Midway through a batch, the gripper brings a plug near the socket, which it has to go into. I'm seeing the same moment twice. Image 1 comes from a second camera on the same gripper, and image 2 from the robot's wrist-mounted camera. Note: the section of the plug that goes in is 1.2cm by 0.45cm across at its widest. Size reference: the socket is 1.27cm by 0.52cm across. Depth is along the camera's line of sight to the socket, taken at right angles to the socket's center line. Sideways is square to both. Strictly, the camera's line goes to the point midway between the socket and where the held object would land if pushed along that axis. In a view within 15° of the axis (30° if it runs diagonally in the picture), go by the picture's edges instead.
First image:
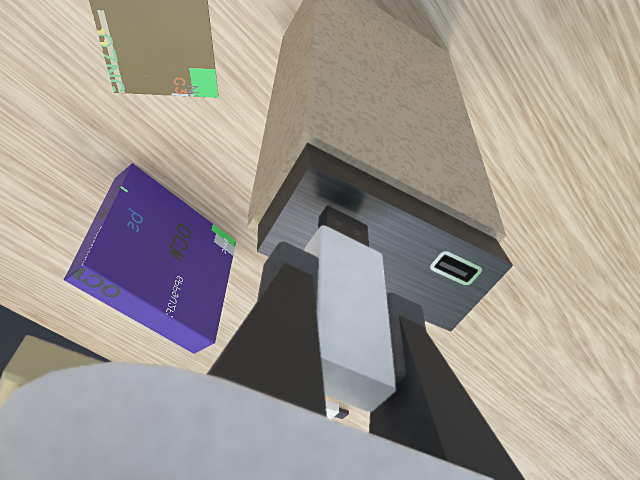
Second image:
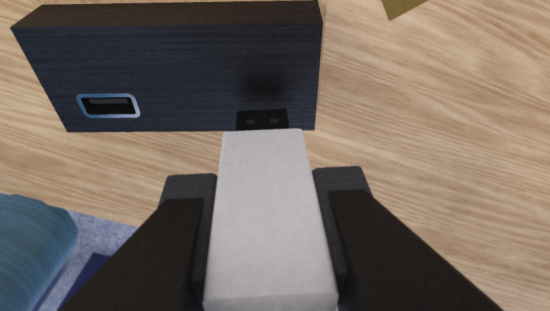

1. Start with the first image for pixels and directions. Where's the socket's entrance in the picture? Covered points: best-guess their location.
(456, 268)
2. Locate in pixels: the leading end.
(343, 220)
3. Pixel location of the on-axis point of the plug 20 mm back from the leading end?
(343, 273)
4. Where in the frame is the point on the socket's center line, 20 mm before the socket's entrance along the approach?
(479, 316)
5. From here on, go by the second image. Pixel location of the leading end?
(262, 117)
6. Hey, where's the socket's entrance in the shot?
(108, 105)
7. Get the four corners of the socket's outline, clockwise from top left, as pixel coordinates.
(79, 97), (130, 97), (136, 114), (88, 114)
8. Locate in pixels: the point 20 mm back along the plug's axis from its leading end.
(264, 168)
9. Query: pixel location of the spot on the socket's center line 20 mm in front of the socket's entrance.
(74, 160)
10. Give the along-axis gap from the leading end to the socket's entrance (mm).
4.4 mm
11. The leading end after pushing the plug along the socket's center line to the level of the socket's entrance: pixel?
(262, 106)
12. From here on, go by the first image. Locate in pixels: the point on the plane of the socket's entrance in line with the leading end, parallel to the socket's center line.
(341, 211)
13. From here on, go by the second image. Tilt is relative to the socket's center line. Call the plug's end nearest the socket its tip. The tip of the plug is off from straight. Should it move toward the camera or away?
toward
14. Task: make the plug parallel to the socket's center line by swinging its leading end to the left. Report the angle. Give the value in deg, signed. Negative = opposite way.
-1
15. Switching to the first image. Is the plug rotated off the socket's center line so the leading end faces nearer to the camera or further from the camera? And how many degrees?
nearer, 1°
